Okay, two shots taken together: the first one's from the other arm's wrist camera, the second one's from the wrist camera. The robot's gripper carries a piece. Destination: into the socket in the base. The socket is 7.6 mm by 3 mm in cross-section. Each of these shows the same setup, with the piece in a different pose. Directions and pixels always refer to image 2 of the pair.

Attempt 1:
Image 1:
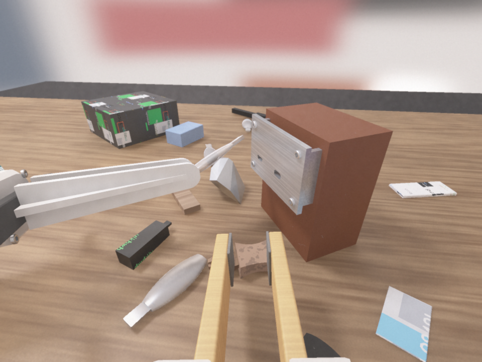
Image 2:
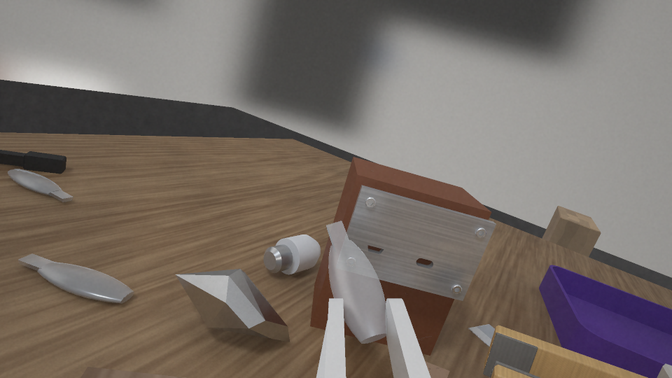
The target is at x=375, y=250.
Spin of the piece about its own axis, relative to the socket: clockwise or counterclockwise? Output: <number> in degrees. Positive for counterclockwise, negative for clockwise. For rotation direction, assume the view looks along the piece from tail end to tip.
+28
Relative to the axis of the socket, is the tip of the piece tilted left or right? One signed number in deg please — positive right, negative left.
-11
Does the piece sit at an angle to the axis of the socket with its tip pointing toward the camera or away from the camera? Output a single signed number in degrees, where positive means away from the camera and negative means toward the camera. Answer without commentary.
-23
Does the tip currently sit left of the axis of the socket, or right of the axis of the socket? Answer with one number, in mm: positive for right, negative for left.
-17

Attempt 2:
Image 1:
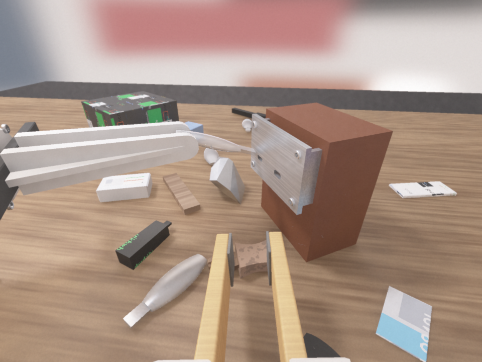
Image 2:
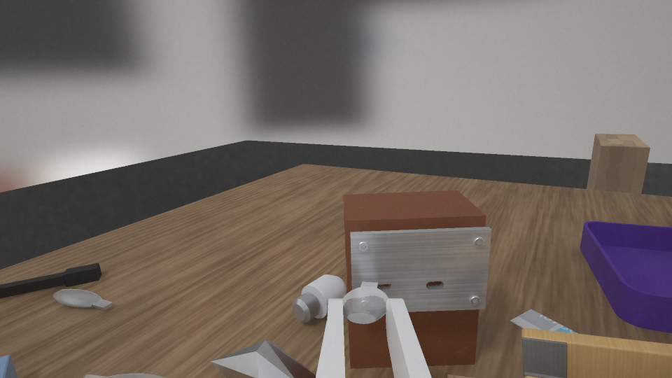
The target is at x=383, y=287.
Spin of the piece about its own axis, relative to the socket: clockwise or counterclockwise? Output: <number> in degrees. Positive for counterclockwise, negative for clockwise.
-2
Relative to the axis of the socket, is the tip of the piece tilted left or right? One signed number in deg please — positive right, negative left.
+4
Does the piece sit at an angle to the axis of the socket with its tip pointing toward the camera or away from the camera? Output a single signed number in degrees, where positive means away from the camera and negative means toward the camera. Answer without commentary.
+21
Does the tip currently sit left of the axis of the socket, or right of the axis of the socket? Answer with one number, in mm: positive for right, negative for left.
-6

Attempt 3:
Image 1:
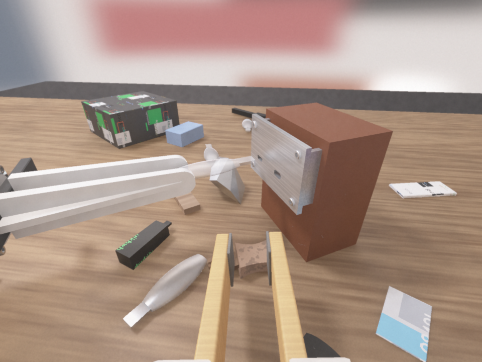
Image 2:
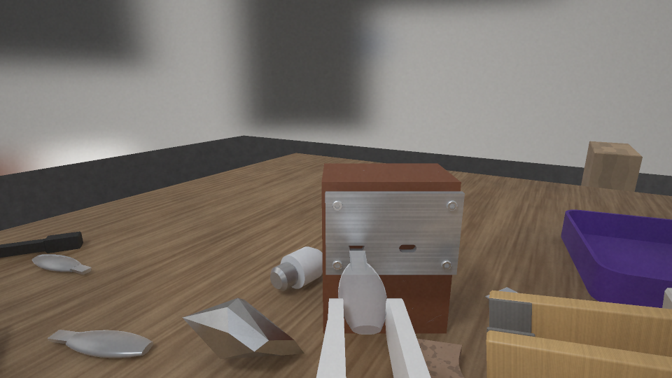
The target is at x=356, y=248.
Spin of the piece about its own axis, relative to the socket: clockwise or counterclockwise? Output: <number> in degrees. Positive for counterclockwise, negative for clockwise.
0
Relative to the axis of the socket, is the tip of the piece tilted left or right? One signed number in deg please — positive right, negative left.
0
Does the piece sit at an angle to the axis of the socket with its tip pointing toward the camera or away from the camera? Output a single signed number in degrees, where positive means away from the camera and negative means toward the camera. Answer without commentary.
0
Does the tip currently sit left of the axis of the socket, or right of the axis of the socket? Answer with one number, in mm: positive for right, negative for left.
0

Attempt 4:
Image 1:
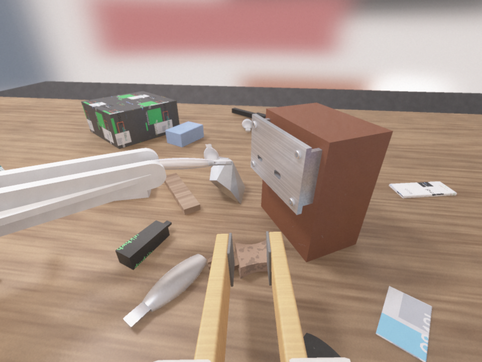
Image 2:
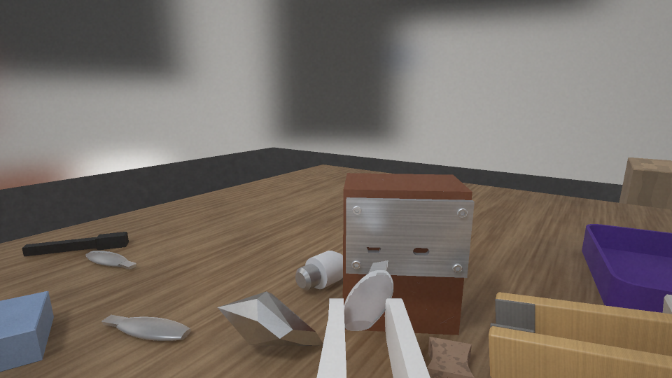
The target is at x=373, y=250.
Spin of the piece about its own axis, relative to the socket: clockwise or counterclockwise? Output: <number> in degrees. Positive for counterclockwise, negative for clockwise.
+17
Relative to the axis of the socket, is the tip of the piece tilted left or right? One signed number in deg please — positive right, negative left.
+10
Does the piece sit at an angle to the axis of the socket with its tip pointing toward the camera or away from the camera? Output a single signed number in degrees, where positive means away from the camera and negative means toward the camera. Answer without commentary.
+6
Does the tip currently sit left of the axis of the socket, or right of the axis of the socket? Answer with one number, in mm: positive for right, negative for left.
+3

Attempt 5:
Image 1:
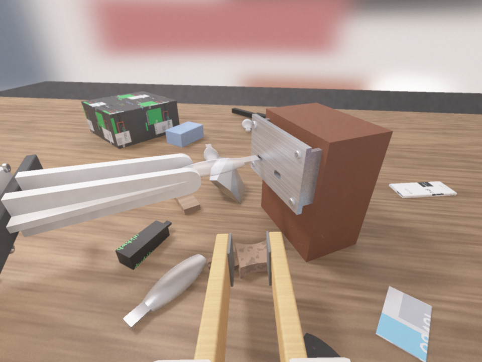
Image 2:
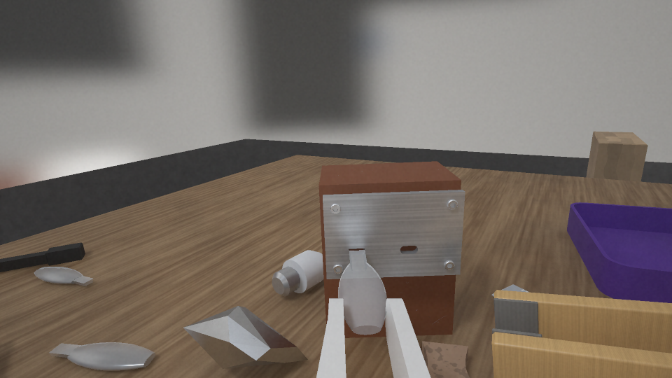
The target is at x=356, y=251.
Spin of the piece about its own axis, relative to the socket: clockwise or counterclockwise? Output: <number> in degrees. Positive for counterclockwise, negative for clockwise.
0
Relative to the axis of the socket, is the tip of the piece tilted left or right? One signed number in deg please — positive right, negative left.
0
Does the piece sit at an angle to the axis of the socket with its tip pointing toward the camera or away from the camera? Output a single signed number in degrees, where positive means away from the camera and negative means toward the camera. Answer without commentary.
0
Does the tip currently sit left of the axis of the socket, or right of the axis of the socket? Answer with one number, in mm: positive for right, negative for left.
0

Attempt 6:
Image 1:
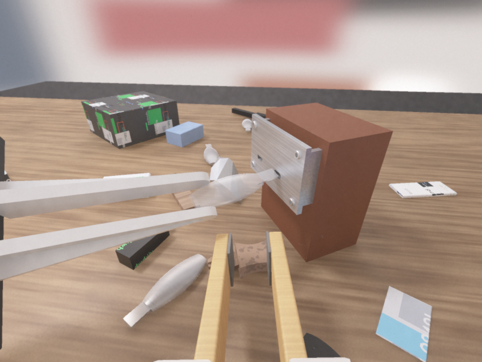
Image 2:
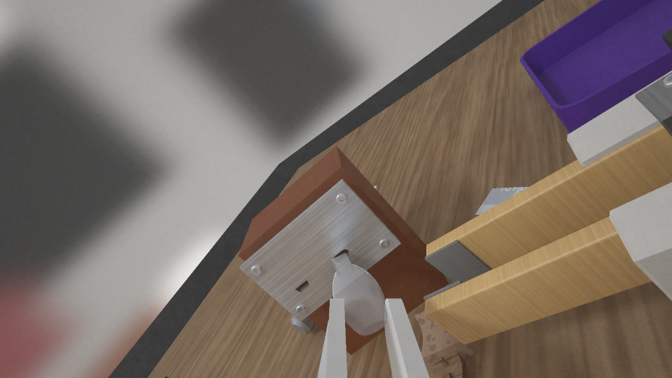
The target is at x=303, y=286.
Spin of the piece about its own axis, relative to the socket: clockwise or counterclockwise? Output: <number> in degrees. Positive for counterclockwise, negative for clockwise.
-19
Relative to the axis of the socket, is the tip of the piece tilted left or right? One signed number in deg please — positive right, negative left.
-8
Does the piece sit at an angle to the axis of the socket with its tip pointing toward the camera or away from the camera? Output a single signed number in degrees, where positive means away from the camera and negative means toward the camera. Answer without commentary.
+6
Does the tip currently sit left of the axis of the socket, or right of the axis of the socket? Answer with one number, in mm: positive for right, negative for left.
+17
